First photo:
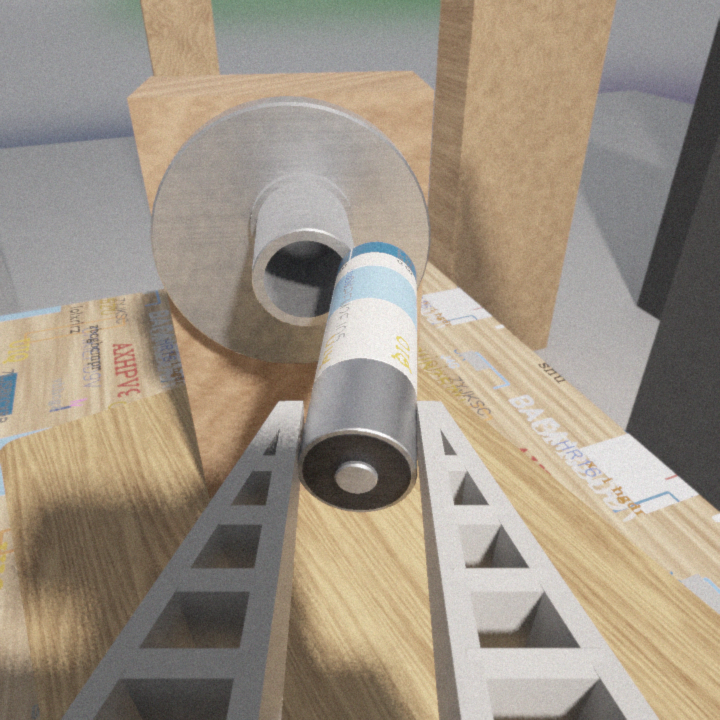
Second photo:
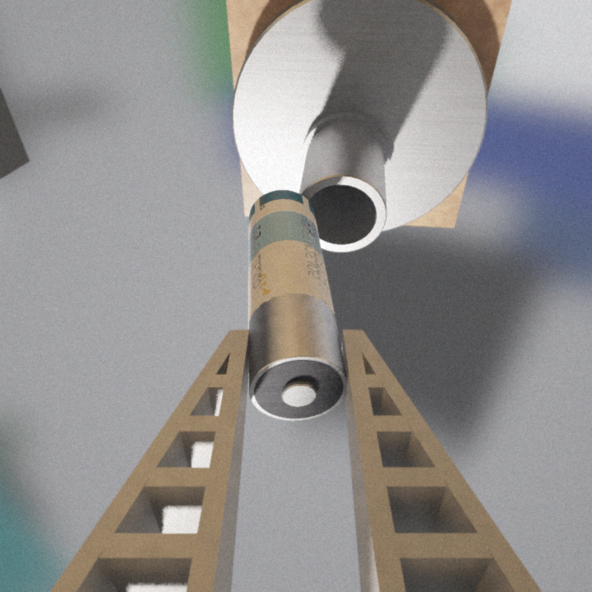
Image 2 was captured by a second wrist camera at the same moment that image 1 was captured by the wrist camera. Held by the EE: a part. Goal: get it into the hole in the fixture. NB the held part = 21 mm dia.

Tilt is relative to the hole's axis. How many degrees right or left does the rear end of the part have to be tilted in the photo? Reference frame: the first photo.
11° right.
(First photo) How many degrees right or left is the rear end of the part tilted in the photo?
11° left.
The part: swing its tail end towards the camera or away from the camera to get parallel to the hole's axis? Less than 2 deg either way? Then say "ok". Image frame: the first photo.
ok
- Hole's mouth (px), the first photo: [306, 280]
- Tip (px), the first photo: [377, 277]
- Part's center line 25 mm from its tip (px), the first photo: [371, 329]
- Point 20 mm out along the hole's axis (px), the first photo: [309, 318]
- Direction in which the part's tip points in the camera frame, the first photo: [0.07, -0.60, 0.80]
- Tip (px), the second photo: [281, 218]
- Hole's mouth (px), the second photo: [340, 216]
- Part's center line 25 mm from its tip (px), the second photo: [286, 265]
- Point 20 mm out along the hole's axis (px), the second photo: [337, 254]
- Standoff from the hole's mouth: 0.0019 m
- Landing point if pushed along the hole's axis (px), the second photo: [282, 215]
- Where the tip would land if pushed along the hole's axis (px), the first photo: [376, 274]
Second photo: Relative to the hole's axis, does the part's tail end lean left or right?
Right
